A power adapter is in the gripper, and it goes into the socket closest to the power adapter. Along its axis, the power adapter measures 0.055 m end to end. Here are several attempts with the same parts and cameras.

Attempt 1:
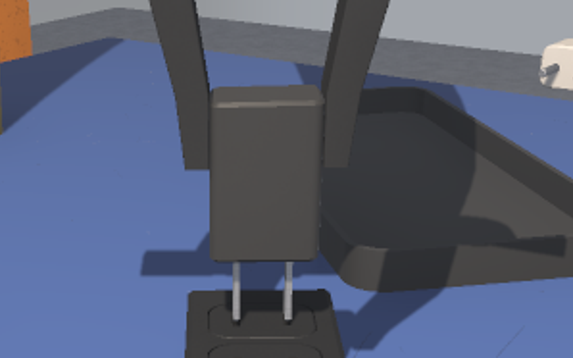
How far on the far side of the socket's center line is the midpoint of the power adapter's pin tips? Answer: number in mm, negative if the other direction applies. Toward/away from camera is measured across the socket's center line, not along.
0.0

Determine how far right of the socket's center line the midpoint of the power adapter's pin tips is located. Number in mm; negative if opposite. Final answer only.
0.0

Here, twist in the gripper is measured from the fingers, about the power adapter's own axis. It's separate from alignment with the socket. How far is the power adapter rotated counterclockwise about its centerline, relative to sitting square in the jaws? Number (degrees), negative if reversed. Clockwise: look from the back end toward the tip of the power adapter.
0

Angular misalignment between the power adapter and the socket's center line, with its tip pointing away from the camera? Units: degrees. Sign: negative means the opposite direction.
0

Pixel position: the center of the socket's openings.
(261, 320)

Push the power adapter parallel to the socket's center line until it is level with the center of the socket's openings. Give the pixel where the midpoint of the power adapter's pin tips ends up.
(261, 320)

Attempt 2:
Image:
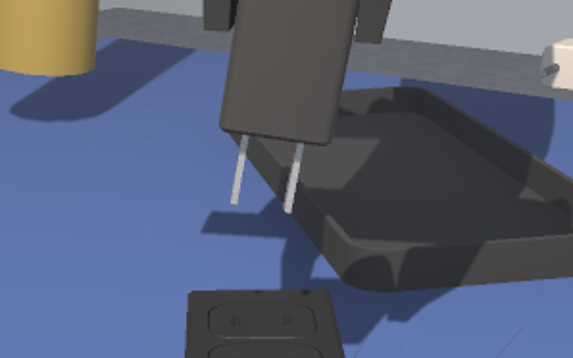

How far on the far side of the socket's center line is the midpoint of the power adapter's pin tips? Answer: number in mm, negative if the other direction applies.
-2.1

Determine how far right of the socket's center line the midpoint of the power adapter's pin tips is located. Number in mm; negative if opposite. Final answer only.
-0.8

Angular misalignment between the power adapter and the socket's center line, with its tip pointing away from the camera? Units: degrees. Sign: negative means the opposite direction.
-6

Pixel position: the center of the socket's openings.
(261, 320)

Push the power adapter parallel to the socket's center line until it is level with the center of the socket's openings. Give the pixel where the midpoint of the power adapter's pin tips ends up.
(258, 323)

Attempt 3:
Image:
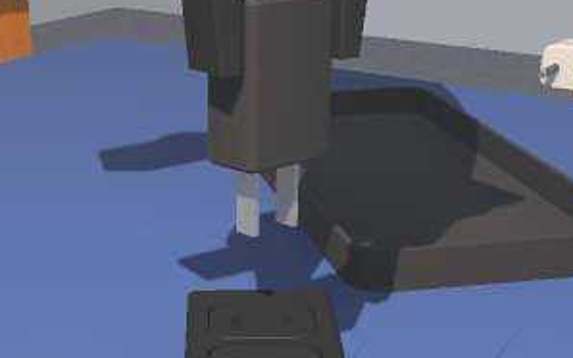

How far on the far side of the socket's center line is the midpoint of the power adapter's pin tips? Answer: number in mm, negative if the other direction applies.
5.8

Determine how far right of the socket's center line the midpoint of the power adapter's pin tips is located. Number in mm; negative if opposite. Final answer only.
1.0

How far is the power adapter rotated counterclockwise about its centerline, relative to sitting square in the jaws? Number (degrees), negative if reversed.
7

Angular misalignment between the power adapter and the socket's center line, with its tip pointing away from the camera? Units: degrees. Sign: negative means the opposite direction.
-3

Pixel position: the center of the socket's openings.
(261, 320)

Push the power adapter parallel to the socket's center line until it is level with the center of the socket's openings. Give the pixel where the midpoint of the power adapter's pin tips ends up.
(265, 310)
